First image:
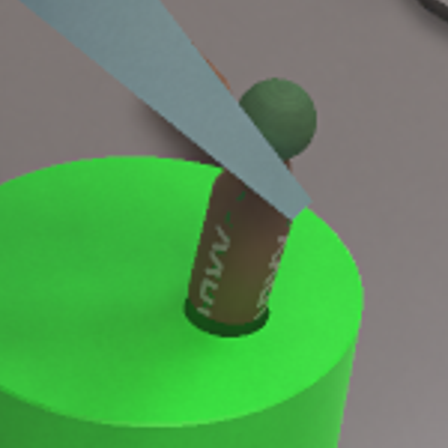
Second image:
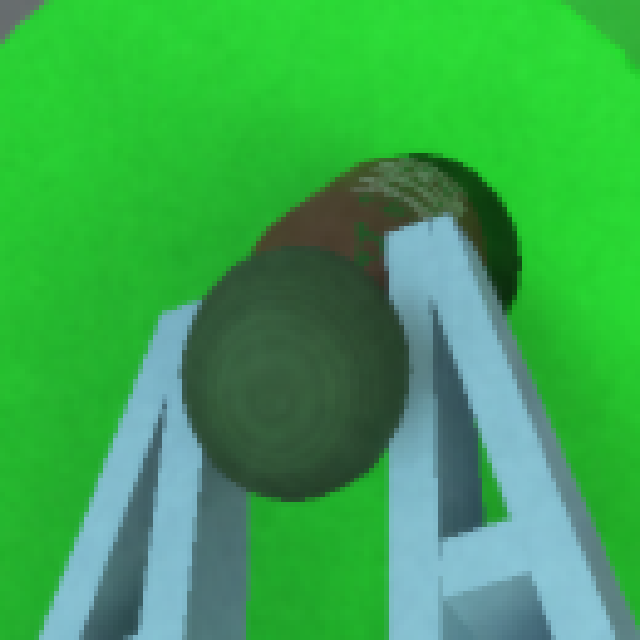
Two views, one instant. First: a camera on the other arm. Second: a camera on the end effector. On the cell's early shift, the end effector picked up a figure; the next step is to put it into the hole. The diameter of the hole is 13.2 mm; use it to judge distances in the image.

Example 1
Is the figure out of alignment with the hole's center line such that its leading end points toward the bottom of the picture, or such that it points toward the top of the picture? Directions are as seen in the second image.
Down
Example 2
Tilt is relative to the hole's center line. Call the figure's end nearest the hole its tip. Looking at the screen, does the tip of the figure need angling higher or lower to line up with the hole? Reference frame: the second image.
Higher
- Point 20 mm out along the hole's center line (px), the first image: (238, 201)
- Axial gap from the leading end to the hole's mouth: 1.1 mm
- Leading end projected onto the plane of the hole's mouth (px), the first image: (226, 301)
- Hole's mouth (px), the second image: (425, 254)
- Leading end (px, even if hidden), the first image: (227, 296)
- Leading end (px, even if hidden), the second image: (395, 254)
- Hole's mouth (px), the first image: (226, 309)
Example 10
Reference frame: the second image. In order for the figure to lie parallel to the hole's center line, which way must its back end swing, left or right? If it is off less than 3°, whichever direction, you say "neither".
Left
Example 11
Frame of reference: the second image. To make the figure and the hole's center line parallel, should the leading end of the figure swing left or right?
Right
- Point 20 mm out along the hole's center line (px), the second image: (339, 345)
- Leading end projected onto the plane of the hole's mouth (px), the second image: (399, 250)
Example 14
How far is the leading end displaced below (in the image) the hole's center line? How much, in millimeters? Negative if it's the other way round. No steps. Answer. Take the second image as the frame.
-0.1
